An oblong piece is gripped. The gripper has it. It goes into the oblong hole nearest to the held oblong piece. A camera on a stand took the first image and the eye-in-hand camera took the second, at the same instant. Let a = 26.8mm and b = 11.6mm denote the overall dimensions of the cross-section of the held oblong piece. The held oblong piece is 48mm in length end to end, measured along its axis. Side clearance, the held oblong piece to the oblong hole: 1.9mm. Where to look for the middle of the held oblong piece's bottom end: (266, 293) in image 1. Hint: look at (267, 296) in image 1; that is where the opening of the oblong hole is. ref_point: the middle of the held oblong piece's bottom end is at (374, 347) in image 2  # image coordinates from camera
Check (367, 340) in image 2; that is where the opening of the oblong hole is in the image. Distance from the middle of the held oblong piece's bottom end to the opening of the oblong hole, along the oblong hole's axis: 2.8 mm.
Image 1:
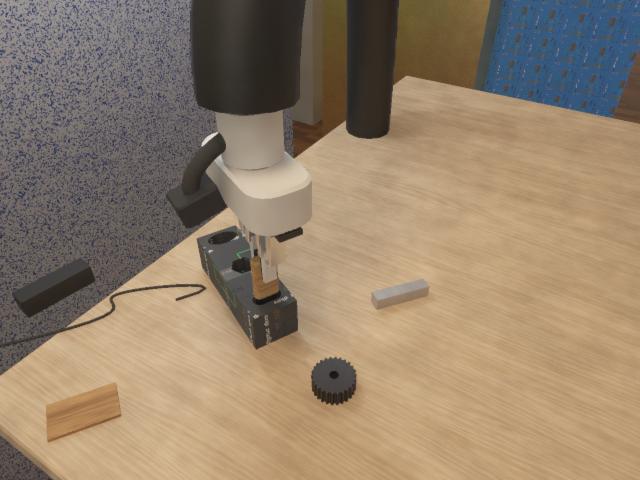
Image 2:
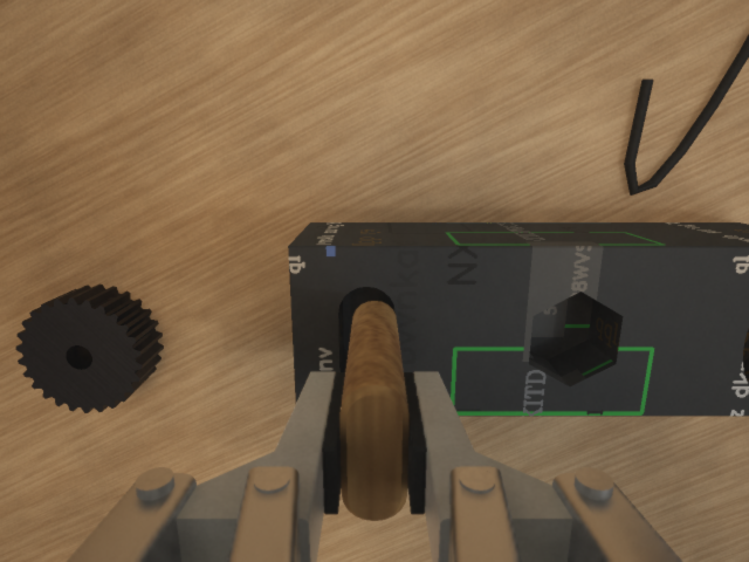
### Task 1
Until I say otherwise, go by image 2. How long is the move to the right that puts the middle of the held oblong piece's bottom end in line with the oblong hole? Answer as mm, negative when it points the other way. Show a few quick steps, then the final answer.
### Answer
Leading end at (374, 347), oblong hole at (367, 340)
Gap along the axis ≈ 2.8 mm
Pushed straight in, it lands at (374, 343)
Its miss has a component of 7.5 px to the right
Scale that way ≈ 3.66 px/mm
Offset = 7.5 / 3.66 = 2.0 mm
Answer: -2.0
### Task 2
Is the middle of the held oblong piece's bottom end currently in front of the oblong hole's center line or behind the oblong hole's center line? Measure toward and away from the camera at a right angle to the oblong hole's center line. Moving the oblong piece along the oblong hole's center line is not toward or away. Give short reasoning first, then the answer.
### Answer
Image 2: leading end at (374, 347), oblong hole at (367, 340)
Image 1: leading end at (266, 293), oblong hole at (267, 296)
Let g be the gap along the axis, d the offset away from image 2's camera, and s the offset to the right in image 2
s ≈ 2.1 mm
In image 2 it looks 1.7 mm out along the axis: 0.38 g + 0.93 d - 0.02 s = 1.7
In image 1 it looks 3.5 mm out along the axis: 0.71 g + 0.26 d + 0.65 s = 3.5
Solving: g = 2.7 mm, d = 0.8 mm
Answer: behind
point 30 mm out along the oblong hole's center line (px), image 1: (265, 274)
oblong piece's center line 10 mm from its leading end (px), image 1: (265, 286)
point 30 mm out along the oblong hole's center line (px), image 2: (364, 394)
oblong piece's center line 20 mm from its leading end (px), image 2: (374, 382)
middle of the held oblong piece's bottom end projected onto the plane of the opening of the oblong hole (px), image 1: (266, 295)
